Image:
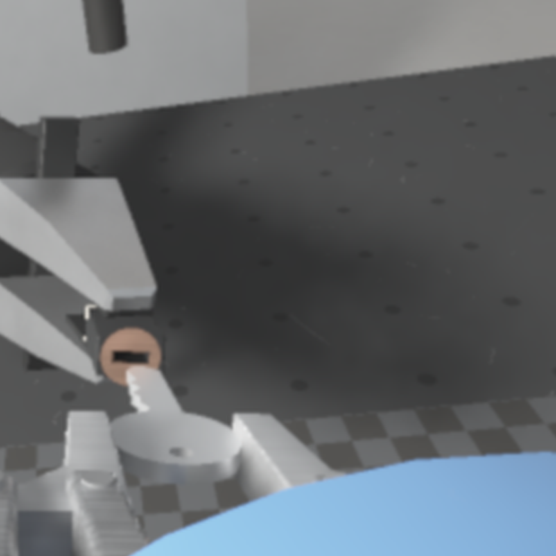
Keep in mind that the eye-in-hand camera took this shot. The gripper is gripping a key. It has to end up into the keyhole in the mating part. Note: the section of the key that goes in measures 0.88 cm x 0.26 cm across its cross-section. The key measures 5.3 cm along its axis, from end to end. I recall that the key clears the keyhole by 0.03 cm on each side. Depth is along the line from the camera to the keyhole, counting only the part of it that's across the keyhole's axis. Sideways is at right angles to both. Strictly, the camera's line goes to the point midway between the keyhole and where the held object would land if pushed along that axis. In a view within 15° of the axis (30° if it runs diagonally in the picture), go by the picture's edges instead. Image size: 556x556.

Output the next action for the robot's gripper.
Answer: It's lined up and straight, so slide it straight in.
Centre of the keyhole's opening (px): (130, 357)
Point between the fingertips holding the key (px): (168, 441)
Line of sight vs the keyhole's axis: 19°
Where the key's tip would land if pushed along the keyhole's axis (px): (130, 357)
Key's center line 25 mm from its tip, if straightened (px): (156, 411)
